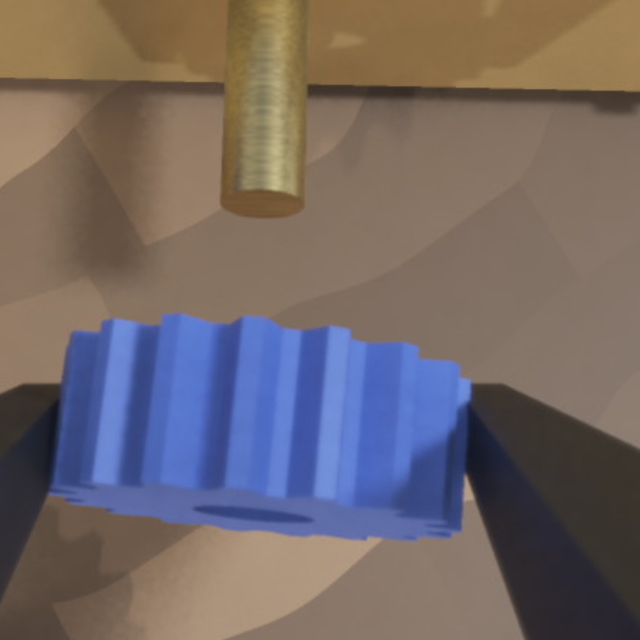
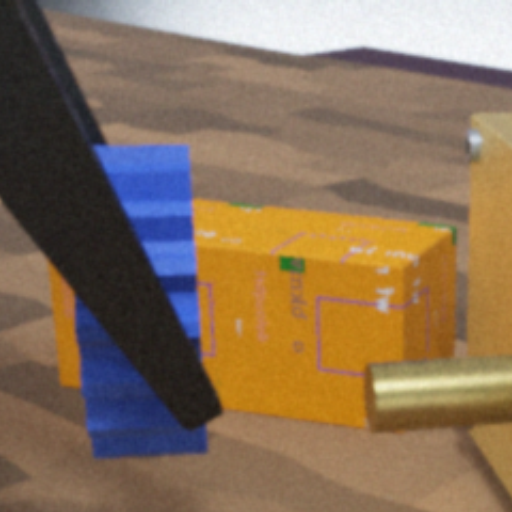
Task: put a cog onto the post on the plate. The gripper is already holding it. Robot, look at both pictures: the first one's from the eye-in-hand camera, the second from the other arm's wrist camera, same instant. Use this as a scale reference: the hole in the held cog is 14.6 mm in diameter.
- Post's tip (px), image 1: (262, 204)
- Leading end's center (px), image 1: (267, 368)
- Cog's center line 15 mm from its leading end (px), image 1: (255, 491)
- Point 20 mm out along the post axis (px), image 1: (258, 341)
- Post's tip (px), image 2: (370, 398)
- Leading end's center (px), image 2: (198, 302)
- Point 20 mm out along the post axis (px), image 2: (253, 406)
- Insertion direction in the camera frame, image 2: [0.97, -0.09, 0.23]
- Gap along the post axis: 28 mm
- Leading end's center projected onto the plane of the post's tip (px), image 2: (371, 293)
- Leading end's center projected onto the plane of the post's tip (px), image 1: (273, 152)

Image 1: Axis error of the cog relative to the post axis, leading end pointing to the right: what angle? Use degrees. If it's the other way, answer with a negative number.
4

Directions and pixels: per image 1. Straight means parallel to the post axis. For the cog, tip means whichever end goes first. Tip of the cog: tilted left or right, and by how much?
Right by 4°

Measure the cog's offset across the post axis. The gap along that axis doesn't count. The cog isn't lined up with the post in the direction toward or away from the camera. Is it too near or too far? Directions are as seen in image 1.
Too near

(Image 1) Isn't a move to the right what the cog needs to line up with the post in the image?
No

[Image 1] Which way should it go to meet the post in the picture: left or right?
Left

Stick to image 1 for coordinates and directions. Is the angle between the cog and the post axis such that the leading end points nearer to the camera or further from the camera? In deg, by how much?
0 deg

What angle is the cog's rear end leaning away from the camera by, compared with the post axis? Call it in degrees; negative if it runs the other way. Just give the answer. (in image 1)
0
